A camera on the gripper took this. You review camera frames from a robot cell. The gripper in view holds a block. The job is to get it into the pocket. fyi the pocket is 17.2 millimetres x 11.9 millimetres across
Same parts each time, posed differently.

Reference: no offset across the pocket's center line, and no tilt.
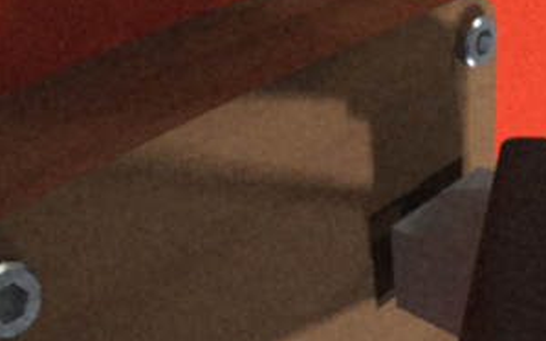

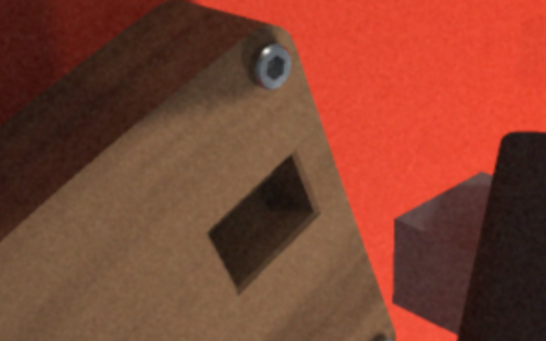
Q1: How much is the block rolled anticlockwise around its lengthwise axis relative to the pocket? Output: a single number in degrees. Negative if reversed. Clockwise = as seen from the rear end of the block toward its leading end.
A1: -21

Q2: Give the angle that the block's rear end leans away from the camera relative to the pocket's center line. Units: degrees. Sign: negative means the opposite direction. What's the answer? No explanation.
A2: 0

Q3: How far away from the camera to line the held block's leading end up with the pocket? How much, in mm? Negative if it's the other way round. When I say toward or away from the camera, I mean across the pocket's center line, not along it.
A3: 4

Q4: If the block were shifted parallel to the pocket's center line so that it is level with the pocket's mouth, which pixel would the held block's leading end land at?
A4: (272, 163)

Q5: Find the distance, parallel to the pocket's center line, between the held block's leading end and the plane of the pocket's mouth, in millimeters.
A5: 29 mm

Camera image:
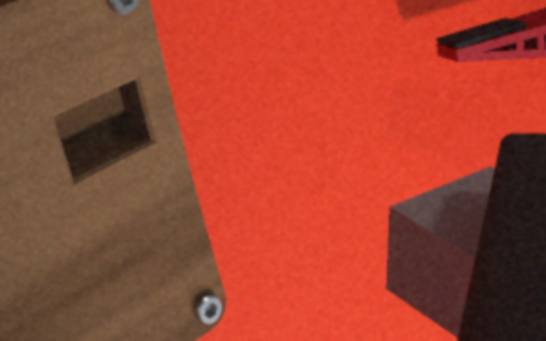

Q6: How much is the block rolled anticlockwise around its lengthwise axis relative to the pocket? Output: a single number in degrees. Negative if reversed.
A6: -6

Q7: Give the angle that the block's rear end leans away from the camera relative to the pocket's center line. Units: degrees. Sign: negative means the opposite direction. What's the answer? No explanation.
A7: -1

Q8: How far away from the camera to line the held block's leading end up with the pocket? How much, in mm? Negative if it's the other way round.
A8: -5

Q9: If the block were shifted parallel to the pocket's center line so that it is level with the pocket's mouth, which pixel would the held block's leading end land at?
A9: (129, 133)

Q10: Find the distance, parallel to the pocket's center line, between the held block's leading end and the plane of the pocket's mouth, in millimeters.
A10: 71 mm
